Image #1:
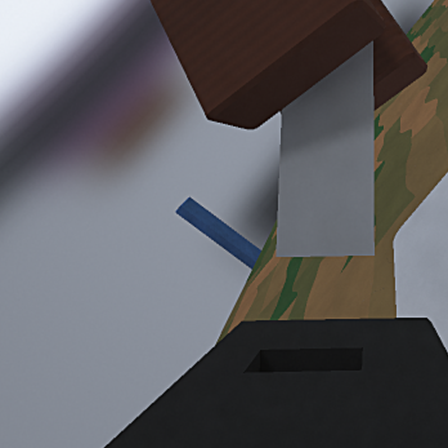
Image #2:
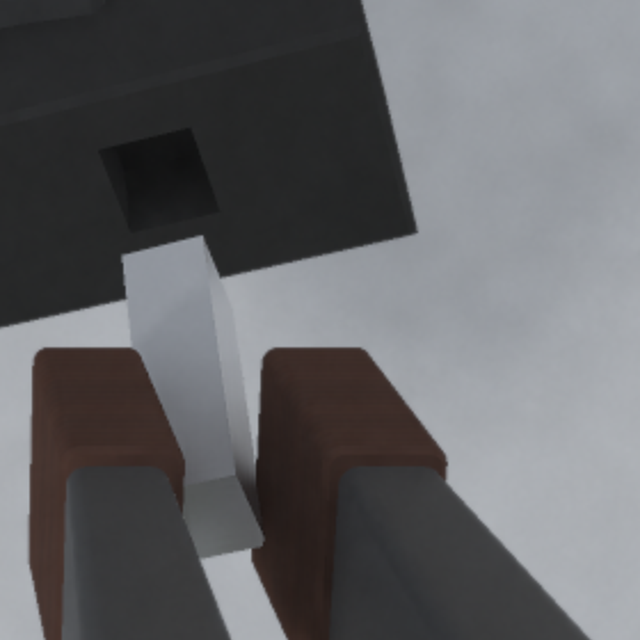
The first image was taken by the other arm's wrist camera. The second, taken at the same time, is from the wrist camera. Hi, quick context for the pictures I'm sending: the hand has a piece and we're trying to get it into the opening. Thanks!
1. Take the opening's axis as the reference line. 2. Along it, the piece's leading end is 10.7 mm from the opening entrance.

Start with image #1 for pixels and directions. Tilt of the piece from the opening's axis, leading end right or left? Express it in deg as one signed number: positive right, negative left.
0
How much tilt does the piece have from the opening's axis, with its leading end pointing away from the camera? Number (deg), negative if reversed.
0
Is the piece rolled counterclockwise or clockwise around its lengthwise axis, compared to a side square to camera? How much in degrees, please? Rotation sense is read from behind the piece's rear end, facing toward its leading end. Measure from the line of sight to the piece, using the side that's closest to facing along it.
Clockwise, 3°
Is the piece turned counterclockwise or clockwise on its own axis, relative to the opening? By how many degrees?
Counterclockwise, 2°
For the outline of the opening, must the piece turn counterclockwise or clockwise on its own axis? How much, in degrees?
Clockwise, 2°
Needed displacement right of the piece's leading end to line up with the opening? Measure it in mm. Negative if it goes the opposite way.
-2
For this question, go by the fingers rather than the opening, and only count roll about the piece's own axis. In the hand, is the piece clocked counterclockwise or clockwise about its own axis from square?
Counterclockwise
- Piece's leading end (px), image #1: (327, 253)
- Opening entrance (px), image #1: (307, 359)
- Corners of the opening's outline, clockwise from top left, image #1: (260, 349), (362, 347), (361, 370), (243, 372)
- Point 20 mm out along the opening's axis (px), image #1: (312, 169)
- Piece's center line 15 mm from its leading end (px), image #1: (329, 120)
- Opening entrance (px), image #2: (160, 181)
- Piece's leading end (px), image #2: (178, 282)
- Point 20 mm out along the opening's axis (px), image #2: (181, 352)
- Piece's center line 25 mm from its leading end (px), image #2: (207, 517)
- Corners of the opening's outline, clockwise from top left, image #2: (97, 150), (190, 127), (220, 212), (130, 233)
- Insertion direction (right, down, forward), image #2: [0.01, -0.73, 0.68]
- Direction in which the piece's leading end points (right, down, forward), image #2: [0.01, -0.73, 0.68]
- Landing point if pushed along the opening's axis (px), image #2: (166, 194)
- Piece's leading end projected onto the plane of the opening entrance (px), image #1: (325, 358)
